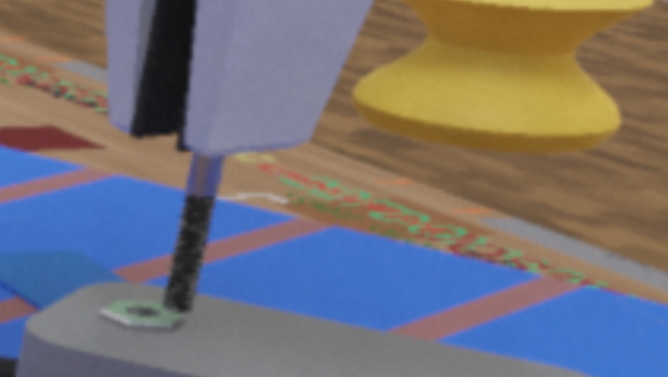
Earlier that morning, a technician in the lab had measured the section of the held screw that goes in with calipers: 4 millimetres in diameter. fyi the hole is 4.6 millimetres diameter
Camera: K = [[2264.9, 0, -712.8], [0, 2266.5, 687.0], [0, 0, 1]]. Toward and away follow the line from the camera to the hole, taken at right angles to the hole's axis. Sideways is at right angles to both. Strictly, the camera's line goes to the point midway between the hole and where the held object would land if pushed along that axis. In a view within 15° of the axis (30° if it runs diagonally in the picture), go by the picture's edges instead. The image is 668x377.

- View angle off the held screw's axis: 75 deg
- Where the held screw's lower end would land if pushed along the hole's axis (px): (175, 316)
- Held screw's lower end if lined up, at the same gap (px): (145, 304)
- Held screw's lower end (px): (176, 308)
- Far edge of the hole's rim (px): (144, 306)

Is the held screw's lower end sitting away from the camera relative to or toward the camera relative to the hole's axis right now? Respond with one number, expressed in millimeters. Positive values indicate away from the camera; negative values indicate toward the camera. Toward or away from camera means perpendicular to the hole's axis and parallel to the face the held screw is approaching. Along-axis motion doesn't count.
-0.2

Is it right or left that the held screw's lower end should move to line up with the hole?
Left
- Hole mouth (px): (143, 311)
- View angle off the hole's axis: 74 deg
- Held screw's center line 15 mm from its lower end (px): (201, 191)
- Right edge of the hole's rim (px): (162, 314)
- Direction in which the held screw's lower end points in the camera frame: [-0.03, 0.89, 0.45]
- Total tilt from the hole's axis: 0 deg
